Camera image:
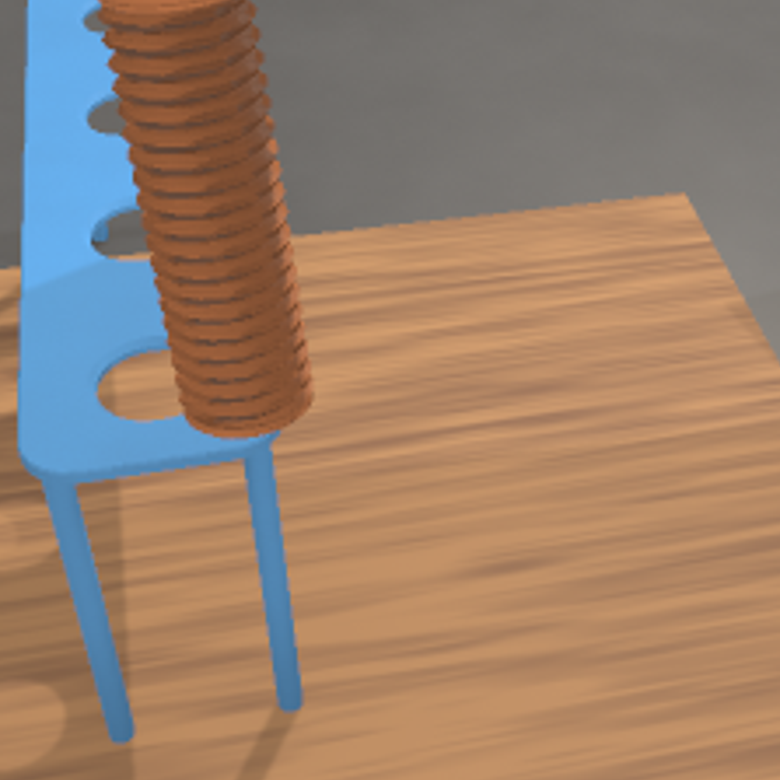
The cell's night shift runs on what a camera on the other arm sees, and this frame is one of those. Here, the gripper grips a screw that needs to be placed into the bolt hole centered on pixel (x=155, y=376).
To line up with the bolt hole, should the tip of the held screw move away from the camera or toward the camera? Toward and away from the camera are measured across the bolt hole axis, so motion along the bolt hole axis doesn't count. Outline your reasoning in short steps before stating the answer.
Bottom at (249, 404), bolt hole at (155, 376)
Gap along the axis ≈ 21.6 mm
Pushed straight in, it lands at (263, 506)
Its miss has a component of 145.8 px toward the camera
Scale that way ≈ 4.01 px/mm
Offset = 145.8 / 4.01 = 36.4 mm
So: Away
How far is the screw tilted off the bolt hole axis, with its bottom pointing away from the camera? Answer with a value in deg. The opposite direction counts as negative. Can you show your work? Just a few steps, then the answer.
Bottom at (249, 404)
50 mm back along its center line: (191, 86)
If it were straight, that would be at (209, 109)
The difference has a component of 29.3 px away from the camera
At about 3.88 px/mm, that's 29.3 / 3.88 = 7.6 mm
Its upper end leans asin(7.6 / 50) = 9° that way, so its bottom points toward the camera
So: -9
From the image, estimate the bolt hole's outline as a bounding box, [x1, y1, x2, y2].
[94, 339, 214, 415]
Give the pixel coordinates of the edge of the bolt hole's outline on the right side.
(214, 367)
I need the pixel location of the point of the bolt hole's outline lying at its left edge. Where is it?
(94, 386)
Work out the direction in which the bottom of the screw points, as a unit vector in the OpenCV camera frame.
[0.04, 0.85, 0.53]
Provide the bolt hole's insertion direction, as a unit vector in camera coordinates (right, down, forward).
[-0.03, 0.77, 0.64]
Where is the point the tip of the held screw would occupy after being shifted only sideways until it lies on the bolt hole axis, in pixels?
(136, 276)
